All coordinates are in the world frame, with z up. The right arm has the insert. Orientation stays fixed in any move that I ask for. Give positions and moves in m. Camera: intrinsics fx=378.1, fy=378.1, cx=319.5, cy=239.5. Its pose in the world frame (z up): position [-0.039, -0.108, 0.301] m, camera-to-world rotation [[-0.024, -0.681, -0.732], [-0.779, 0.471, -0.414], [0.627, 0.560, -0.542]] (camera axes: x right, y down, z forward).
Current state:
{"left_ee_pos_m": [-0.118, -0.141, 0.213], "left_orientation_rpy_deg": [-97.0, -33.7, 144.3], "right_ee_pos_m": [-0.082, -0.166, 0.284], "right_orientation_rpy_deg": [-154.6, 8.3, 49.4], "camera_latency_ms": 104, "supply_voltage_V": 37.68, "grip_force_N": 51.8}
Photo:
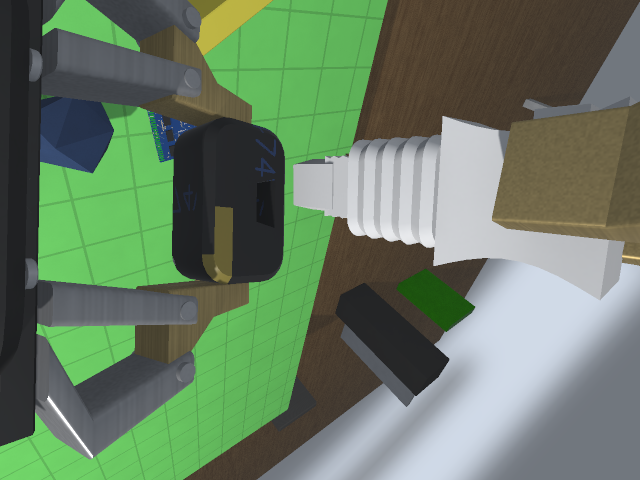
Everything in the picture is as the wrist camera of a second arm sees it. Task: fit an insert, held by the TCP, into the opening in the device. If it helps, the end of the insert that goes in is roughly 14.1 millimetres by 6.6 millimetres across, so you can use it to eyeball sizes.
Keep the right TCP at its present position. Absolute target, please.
[-0.082, -0.166, 0.284]
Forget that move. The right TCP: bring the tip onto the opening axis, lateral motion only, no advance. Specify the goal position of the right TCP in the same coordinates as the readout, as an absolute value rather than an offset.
[-0.083, -0.161, 0.286]
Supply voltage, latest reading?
37.68 V
